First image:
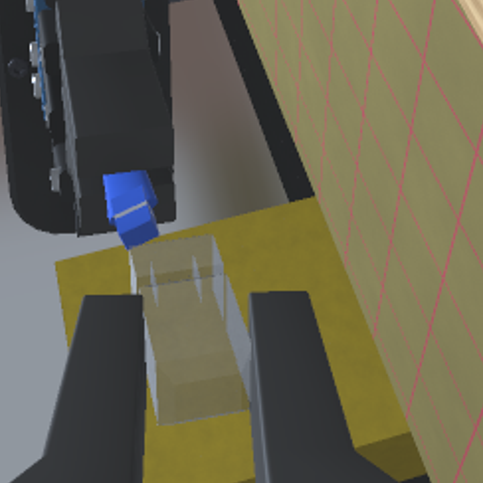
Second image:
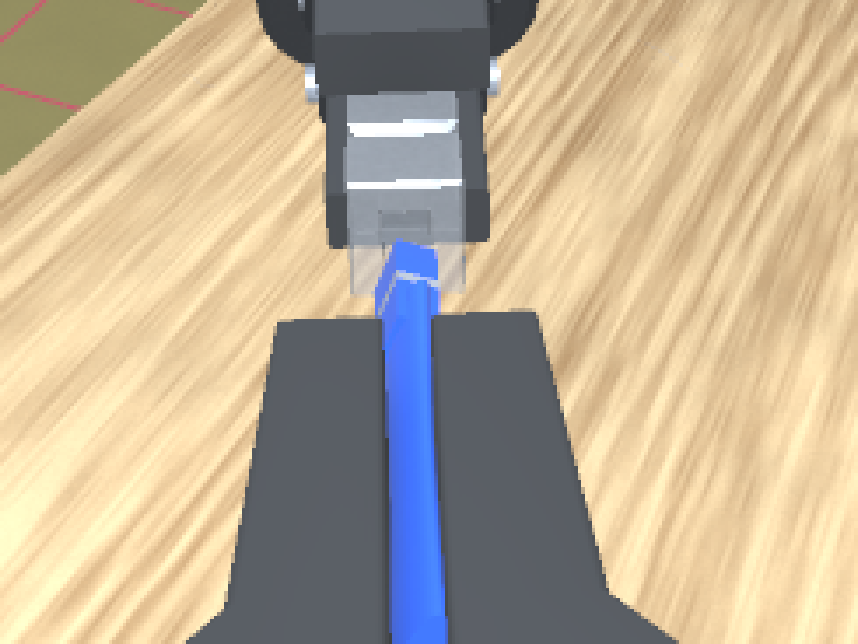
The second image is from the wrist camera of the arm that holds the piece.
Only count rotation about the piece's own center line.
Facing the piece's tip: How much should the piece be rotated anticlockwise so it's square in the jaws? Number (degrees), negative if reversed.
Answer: -21

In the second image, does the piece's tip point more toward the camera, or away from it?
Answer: Away

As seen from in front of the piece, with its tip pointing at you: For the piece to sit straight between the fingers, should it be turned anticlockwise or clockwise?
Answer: Clockwise
